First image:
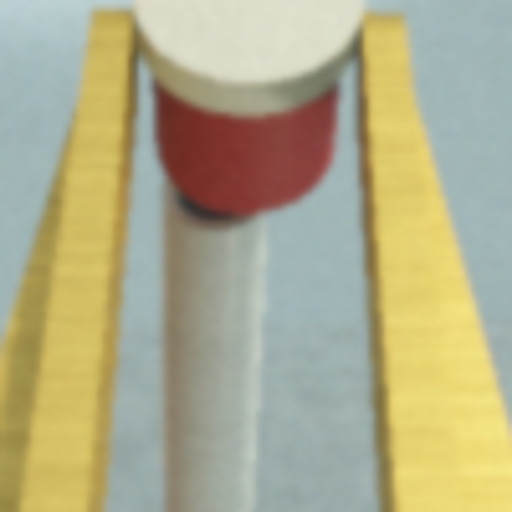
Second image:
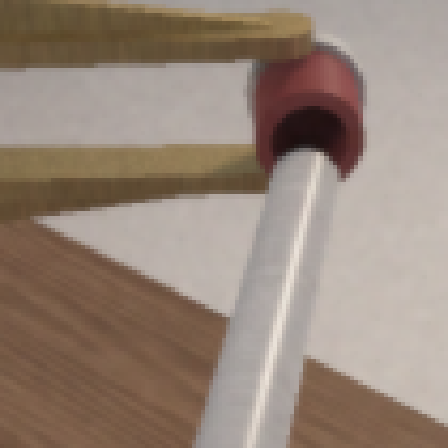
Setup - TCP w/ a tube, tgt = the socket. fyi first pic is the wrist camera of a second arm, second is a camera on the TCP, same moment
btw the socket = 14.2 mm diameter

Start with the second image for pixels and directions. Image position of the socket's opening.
(309, 142)
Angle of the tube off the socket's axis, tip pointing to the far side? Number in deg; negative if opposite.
0
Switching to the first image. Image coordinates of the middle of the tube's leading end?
(214, 189)
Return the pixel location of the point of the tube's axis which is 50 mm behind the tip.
(208, 454)
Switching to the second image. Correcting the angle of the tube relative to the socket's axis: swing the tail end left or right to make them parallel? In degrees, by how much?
Right, 9°
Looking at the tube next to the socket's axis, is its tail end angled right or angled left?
Left
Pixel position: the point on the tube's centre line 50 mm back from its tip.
(266, 343)
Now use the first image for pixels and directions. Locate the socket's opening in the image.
(245, 138)
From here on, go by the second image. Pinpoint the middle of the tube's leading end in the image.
(305, 181)
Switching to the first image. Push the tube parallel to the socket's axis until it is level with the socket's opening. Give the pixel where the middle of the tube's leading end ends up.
(214, 145)
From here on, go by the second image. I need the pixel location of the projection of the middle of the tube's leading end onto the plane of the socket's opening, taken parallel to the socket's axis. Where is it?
(304, 159)
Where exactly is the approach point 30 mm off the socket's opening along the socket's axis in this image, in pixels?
(316, 224)
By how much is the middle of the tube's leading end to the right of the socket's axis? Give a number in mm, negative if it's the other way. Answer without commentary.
-1.3
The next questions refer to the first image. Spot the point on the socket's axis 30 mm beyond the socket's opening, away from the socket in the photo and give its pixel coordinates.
(242, 284)
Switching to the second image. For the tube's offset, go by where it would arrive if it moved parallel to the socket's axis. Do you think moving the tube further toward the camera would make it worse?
No
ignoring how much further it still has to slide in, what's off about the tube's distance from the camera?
it's too far
